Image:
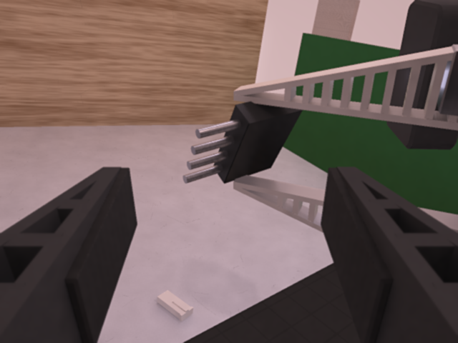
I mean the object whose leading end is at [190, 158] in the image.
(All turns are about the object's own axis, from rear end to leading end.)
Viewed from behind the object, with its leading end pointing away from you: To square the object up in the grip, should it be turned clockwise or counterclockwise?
clockwise
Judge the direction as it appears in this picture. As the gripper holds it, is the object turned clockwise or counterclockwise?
clockwise
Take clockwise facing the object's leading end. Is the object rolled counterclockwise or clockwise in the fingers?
clockwise
